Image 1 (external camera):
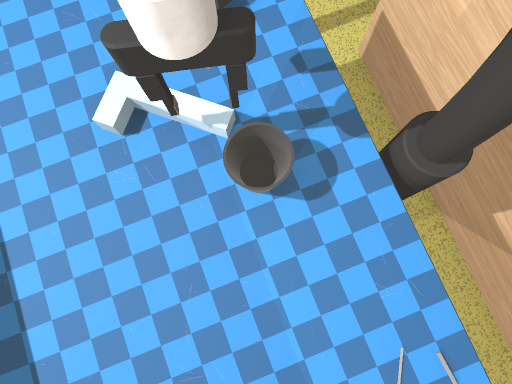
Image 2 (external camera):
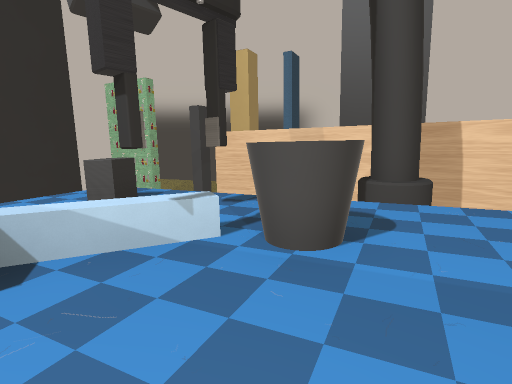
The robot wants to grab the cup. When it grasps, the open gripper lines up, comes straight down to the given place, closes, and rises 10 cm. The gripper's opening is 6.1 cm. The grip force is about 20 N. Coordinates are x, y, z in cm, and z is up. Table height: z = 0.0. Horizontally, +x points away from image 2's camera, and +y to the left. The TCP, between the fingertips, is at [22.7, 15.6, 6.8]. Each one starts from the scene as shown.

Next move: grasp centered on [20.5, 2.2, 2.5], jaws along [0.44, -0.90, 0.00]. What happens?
A finger hits the cup on the way in.

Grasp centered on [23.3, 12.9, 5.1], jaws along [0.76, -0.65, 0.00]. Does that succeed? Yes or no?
No
